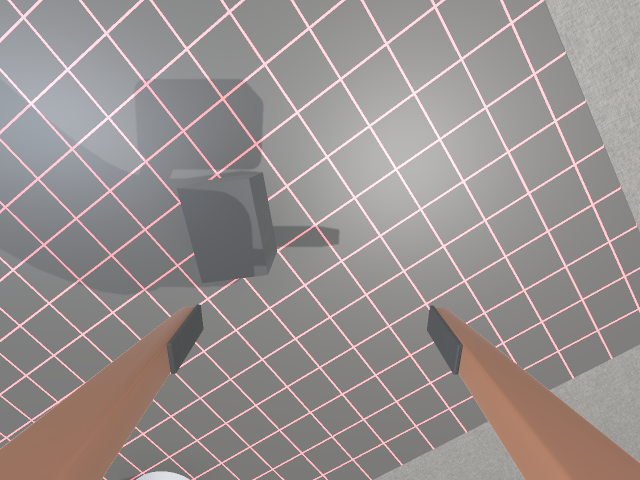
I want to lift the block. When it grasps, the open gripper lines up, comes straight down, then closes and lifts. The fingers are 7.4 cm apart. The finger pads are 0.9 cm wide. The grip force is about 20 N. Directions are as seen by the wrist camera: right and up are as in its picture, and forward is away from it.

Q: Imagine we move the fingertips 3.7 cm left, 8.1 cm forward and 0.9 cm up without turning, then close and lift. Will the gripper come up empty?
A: Yes

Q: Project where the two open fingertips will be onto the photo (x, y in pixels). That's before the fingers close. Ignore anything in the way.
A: [193, 267] and [318, 268]

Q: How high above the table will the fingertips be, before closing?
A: 1.5 cm

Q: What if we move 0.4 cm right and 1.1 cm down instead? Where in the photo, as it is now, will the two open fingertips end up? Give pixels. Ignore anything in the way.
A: [214, 350] and [439, 350]

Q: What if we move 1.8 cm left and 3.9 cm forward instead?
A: [195, 295] and [358, 296]

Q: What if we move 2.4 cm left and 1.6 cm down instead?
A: [128, 365] and [354, 366]

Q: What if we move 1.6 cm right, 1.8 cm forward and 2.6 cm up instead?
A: [261, 237] and [452, 238]
